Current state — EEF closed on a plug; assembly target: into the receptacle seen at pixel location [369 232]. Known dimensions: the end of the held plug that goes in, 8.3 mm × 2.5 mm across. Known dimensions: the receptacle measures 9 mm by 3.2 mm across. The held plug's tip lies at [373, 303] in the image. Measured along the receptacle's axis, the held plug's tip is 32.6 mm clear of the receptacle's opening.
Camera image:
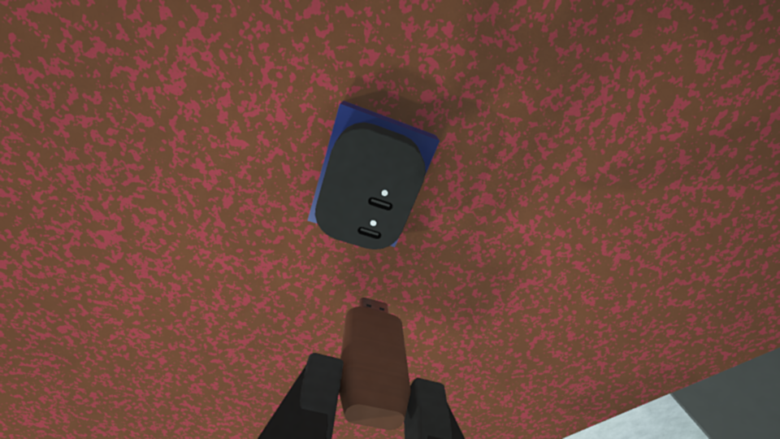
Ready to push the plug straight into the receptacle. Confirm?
Not yet. Swing the plug's back end 3° to the far side, pivoting on its tip. Shift the plug 3 mm left and 4 mm to the near side. Then guide it straight in.
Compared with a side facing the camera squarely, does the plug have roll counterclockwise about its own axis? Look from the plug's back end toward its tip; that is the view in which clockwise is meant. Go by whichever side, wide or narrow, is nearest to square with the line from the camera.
No
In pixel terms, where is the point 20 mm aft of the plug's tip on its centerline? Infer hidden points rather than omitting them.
[374, 361]
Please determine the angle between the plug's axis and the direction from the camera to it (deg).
38
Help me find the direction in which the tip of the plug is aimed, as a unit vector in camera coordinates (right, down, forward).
[-0.05, -0.38, 0.92]
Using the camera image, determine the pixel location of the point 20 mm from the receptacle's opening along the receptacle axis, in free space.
[366, 263]
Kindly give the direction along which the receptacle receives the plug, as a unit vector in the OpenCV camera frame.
[-0.02, -0.44, 0.90]
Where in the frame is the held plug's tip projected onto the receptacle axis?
[364, 290]
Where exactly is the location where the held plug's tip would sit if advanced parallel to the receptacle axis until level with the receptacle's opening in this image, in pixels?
[376, 243]
